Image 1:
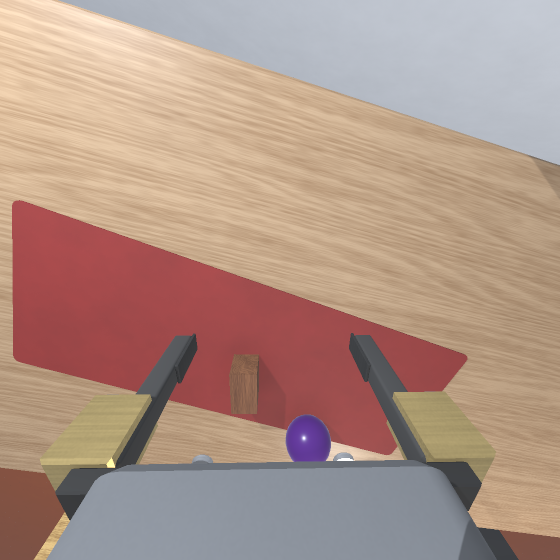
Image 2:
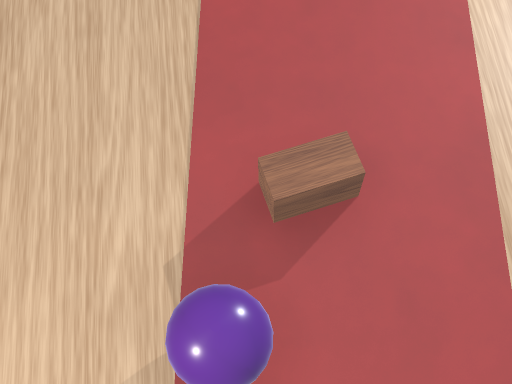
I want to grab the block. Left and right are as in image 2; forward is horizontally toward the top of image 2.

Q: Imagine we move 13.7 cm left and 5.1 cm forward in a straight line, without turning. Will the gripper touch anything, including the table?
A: No
